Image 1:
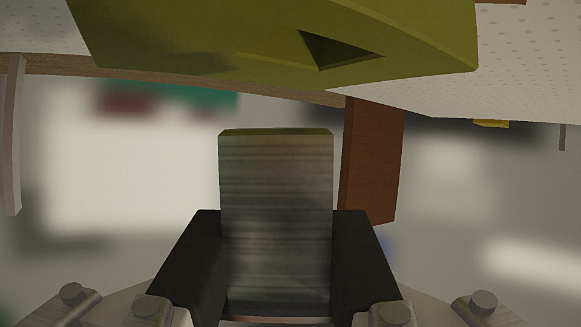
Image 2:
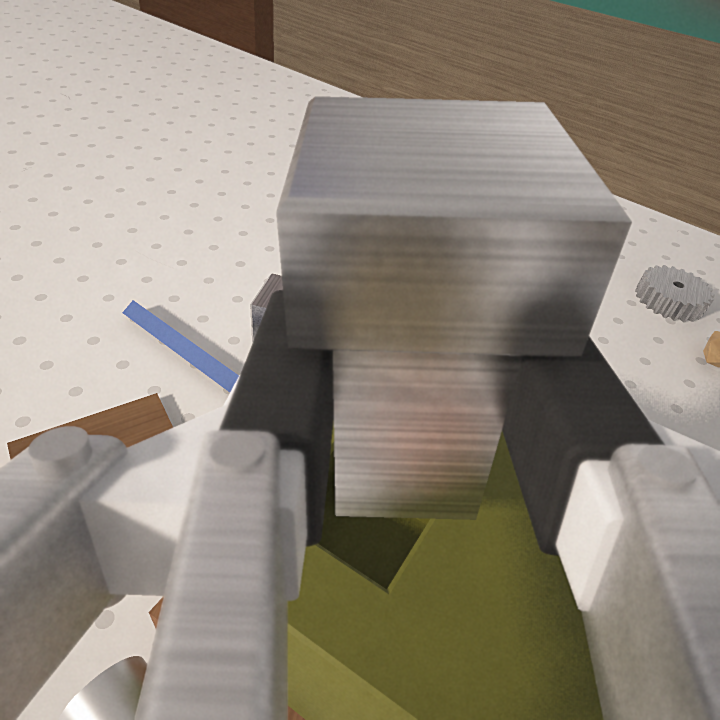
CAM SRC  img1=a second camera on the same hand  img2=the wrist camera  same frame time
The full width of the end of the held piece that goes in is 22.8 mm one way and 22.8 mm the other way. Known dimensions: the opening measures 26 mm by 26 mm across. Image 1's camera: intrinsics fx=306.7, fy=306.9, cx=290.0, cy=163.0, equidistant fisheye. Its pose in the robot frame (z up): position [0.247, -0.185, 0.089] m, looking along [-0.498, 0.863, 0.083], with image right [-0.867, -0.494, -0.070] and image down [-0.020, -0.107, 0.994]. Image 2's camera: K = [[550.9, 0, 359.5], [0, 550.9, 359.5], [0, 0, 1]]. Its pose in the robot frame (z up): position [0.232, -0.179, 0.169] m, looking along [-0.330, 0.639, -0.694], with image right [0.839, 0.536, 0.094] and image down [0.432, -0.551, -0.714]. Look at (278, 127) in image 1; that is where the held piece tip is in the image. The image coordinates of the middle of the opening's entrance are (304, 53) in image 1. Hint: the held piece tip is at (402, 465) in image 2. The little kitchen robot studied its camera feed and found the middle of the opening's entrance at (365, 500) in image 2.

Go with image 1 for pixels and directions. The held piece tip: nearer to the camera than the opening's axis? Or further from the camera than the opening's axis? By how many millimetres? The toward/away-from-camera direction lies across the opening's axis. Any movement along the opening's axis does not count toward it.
Nearer, 4.0 mm
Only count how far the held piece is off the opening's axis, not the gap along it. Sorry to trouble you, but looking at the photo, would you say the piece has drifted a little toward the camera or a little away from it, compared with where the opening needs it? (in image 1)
toward
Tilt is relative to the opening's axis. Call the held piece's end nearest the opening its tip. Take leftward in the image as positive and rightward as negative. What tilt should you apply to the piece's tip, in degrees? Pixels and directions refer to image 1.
-4°
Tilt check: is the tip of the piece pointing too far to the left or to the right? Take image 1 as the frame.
left
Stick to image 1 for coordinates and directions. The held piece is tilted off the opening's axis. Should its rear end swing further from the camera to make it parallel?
No
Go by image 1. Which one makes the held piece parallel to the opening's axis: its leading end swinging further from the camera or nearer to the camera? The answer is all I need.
Further
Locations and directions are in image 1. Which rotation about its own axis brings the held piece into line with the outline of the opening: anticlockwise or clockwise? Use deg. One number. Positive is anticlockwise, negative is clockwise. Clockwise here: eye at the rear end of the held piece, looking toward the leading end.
-31
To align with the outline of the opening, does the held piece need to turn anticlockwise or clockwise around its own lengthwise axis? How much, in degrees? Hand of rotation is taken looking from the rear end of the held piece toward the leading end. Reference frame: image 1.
Clockwise, 31 deg
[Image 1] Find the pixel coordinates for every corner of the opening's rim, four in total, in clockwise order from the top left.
(237, 55), (283, 27), (379, 56), (318, 70)
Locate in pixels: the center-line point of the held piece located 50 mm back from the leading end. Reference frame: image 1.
(281, 315)
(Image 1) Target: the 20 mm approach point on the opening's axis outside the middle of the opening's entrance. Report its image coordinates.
(299, 133)
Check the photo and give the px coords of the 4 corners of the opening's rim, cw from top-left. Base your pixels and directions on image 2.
(347, 431), (448, 488), (387, 587), (276, 513)
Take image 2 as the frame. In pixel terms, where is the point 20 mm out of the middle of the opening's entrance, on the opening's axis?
(376, 442)
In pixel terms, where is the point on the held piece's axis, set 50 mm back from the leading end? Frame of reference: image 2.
(432, 205)
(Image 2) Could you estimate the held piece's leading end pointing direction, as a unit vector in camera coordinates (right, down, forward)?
[-0.02, 0.75, 0.66]
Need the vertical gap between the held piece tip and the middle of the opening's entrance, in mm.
19.1 mm
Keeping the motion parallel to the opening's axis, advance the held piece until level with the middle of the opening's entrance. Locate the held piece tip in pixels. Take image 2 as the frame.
(388, 520)
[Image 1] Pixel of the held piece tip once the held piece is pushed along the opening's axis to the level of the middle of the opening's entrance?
(284, 47)
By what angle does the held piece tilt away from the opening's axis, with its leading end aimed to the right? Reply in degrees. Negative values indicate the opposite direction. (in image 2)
5
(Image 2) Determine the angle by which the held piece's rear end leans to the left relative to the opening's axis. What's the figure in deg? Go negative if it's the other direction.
5
